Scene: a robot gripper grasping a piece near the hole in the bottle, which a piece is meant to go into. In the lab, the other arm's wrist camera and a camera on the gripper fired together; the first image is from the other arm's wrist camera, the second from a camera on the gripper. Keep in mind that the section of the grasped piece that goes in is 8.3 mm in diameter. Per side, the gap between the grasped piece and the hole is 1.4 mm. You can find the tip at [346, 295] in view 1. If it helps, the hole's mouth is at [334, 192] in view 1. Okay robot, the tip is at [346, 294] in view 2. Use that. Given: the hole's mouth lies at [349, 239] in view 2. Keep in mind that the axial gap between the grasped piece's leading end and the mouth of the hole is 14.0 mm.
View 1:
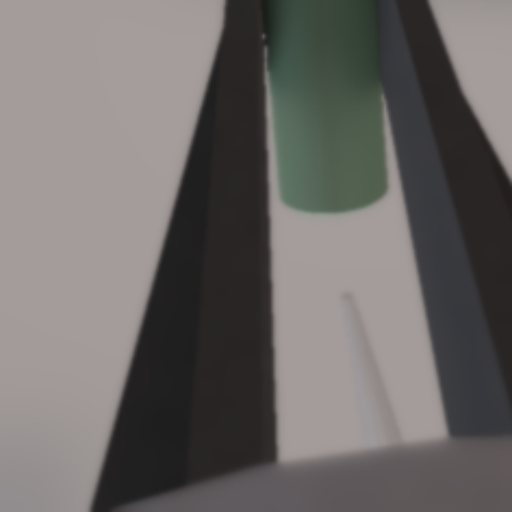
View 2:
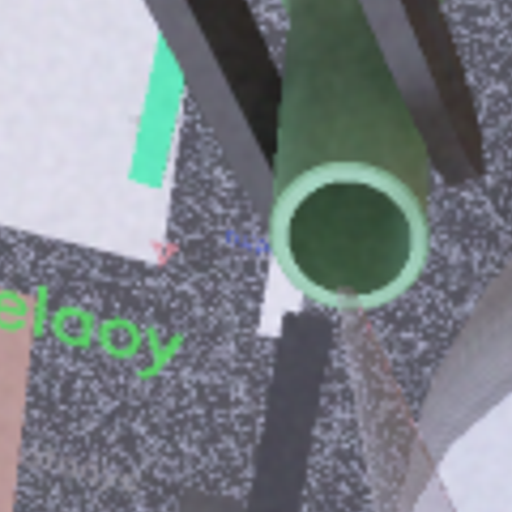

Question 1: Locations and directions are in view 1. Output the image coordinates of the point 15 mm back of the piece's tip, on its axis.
[369, 384]

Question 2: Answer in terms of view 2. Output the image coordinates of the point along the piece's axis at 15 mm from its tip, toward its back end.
[376, 393]

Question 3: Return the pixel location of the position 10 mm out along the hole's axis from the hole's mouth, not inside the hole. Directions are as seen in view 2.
[348, 291]

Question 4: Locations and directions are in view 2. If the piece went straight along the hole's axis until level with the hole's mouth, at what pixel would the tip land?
[349, 221]

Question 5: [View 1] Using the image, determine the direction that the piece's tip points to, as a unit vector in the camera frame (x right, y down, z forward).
[-0.20, -0.89, -0.40]

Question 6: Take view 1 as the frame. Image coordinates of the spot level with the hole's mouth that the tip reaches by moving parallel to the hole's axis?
[339, 197]

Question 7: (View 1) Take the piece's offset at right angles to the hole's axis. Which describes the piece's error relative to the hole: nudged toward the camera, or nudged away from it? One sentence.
It's nudged toward the camera.

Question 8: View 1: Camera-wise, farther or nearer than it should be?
Nearer

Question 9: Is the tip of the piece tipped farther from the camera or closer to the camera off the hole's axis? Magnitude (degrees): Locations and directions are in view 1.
8 deg closer

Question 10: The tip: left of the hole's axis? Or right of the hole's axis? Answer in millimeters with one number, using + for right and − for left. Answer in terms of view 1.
0.6
